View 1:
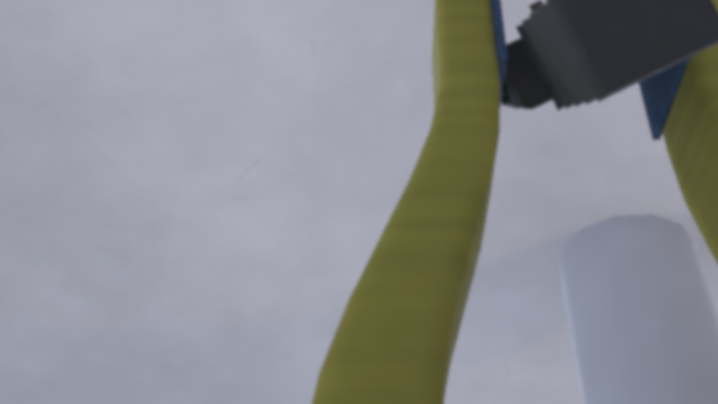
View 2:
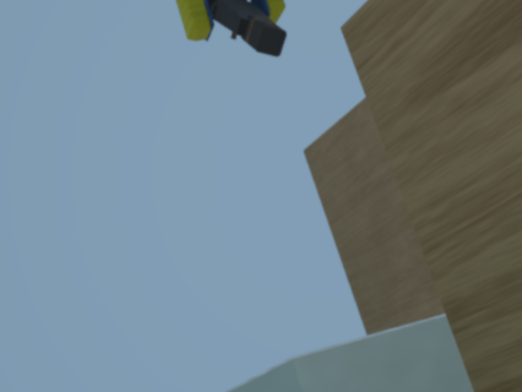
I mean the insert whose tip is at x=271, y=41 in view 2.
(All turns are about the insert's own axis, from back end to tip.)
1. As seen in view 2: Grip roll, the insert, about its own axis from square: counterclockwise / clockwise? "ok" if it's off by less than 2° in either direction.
Clockwise
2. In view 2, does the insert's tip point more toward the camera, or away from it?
Toward
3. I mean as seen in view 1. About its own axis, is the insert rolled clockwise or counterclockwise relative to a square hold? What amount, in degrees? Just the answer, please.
26° counterclockwise
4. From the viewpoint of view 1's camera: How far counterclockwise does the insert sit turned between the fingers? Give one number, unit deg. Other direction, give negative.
26
